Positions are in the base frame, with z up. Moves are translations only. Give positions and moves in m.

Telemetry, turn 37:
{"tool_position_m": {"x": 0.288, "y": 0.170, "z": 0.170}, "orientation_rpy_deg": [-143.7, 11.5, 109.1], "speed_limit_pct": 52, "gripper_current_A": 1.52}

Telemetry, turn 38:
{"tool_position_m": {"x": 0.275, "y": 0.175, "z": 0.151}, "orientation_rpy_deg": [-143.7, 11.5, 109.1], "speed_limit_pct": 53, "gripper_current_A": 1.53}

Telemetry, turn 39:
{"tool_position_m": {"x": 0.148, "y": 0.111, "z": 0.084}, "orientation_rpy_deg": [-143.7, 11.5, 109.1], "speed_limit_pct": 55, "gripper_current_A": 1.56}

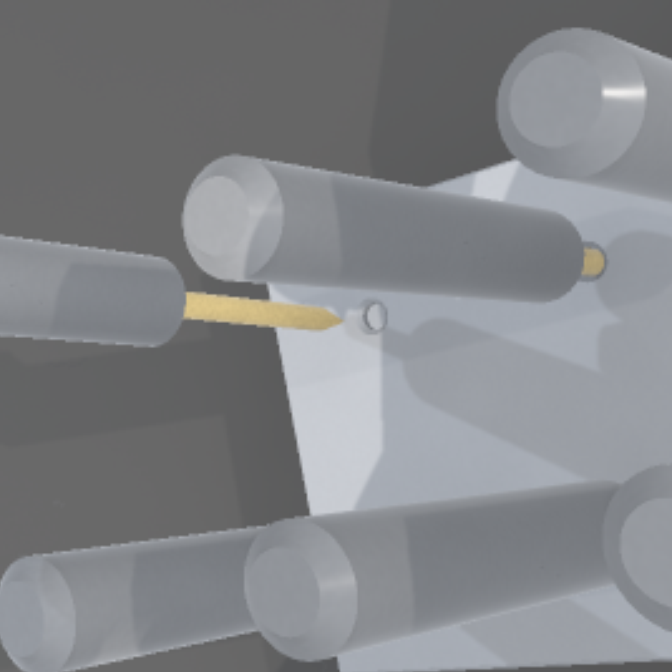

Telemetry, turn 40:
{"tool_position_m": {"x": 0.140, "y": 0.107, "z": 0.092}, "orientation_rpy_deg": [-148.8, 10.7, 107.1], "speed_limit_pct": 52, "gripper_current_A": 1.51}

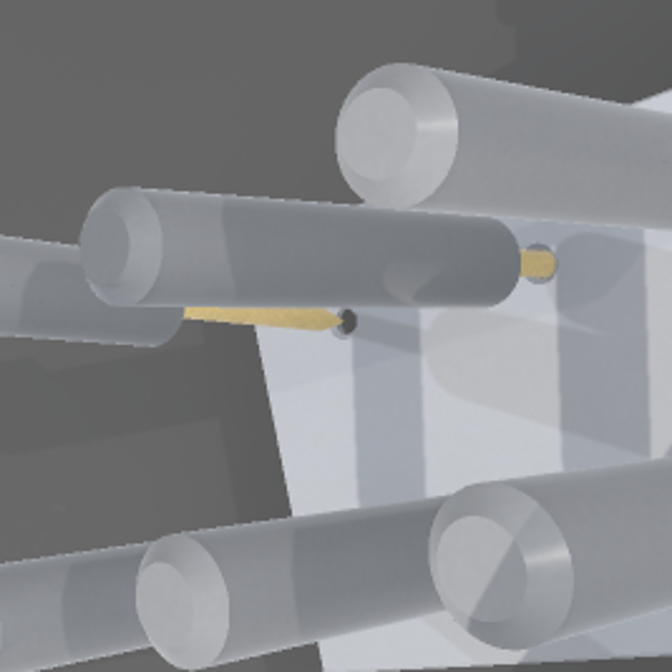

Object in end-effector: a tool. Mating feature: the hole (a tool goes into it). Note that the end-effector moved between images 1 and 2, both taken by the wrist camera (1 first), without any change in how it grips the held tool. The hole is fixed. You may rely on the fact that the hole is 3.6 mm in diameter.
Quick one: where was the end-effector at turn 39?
{"x": 0.148, "y": 0.111, "z": 0.084}
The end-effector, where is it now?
{"x": 0.140, "y": 0.107, "z": 0.092}
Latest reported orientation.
[-148.8, 10.7, 107.1]
